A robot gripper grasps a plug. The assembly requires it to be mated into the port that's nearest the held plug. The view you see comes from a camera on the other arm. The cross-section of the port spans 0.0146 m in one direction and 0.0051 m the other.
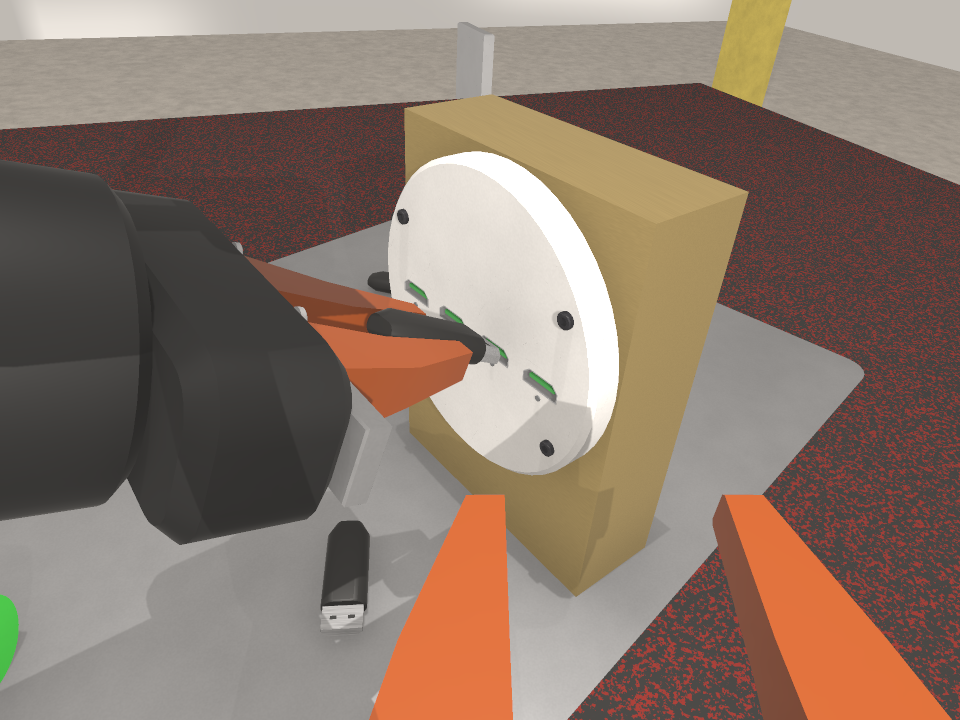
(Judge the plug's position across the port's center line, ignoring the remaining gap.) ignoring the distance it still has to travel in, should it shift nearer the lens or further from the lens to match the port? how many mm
further from the lens, 4 mm
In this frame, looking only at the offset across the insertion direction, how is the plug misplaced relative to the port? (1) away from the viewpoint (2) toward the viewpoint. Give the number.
2
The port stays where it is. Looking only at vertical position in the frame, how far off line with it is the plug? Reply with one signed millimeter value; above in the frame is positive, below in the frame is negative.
+2 mm
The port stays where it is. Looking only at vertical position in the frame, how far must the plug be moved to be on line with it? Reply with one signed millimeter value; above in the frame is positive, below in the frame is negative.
-2 mm
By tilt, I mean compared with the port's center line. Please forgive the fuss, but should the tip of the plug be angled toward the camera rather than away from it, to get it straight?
Yes
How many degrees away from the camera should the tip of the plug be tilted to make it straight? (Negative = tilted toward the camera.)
-24.0°
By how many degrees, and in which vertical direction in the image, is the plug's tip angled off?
19.3° down
